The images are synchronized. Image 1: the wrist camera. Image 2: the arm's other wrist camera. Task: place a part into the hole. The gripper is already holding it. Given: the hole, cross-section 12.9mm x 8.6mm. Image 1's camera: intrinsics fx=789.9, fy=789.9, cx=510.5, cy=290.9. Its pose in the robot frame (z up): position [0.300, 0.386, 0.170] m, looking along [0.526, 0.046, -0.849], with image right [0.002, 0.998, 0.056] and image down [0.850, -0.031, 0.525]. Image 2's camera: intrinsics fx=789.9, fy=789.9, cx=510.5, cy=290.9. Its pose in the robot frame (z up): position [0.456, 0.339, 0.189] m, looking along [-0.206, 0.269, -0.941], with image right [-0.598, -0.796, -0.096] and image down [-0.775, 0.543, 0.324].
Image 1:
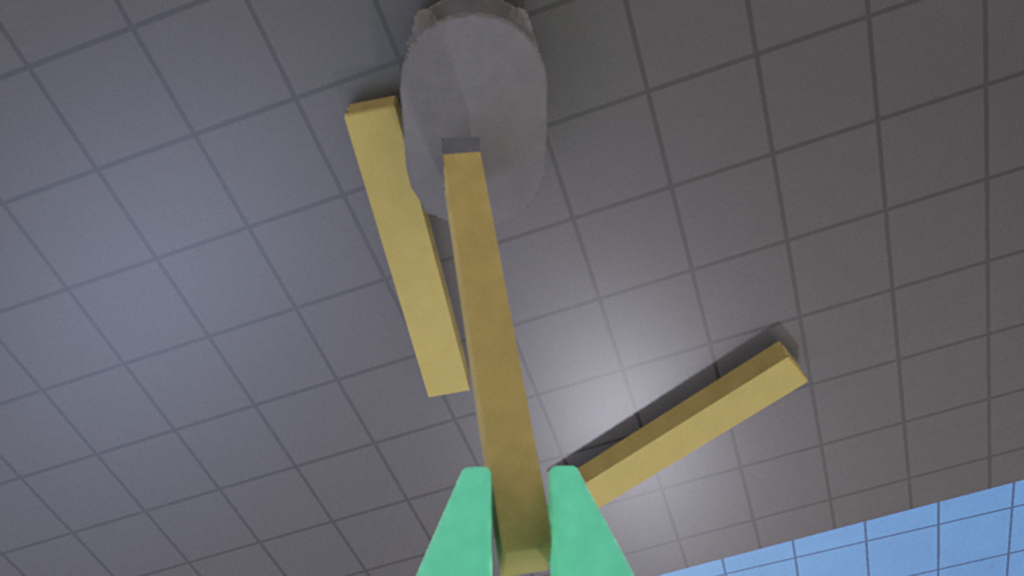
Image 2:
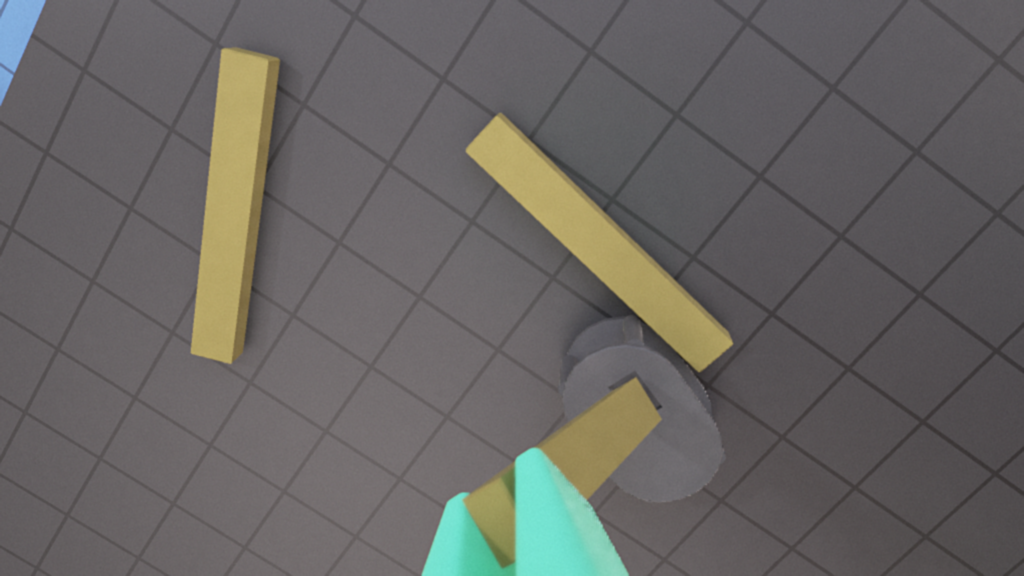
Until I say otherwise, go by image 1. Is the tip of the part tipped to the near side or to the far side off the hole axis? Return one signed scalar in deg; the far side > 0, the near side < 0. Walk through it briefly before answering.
If it were straight, the part would be seen about 23° from end-on
It's seen about 45° from end-on
Its back end leans 45 - 23 = 22° to the far side, so its tip points to the near side
So: -22

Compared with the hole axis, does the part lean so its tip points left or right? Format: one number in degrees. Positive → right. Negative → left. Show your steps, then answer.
Tip at (461, 172)
50 mm back along its center line: (492, 357)
If it were straight, that would be at (462, 287)
The difference has a component of 30.8 px right
At about 5.55 px/mm, that's 30.8 / 5.55 = 5.5 mm
Its back end leans asin(5.5 / 50) = 6° that way, so its tip points left
So: -6

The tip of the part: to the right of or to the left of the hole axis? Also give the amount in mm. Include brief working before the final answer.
Tip at (461, 172), hole at (461, 164)
Gap along the axis ≈ 4.6 mm
Pushed straight in, it lands at (461, 164)
Its miss has a component of 0.1 px left
Scale that way ≈ 4.34 px/mm
Offset = 0.1 / 4.34 = 0.0 mm
So: 0.0 mm

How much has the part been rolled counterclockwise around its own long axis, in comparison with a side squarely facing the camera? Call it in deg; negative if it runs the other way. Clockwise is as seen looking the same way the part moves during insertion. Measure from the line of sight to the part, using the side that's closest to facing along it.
-6
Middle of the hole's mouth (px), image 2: (635, 397)
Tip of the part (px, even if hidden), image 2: (636, 405)
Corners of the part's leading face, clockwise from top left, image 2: (613, 392), (635, 379), (659, 418), (636, 430)
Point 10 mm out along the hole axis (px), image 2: (637, 415)
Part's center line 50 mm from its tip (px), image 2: (576, 457)
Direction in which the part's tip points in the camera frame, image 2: [0.39, -0.08, 0.92]
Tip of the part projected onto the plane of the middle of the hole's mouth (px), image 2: (635, 397)

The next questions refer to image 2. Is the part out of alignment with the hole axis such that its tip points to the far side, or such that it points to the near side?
Far side

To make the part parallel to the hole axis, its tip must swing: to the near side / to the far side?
Near side
